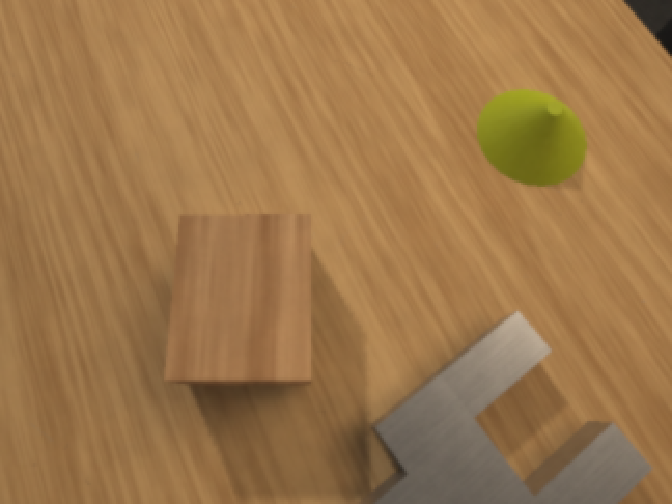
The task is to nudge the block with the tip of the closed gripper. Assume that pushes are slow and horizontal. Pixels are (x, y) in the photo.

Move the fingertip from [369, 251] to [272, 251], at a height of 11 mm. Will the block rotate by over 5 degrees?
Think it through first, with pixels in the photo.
In the photo, it goes mostly left.
The center of mass is at [247, 302].
The push's line passes above the center of mass.
Pushing left, above the center of mass, turns it counterclockwise.
Answer: Yes
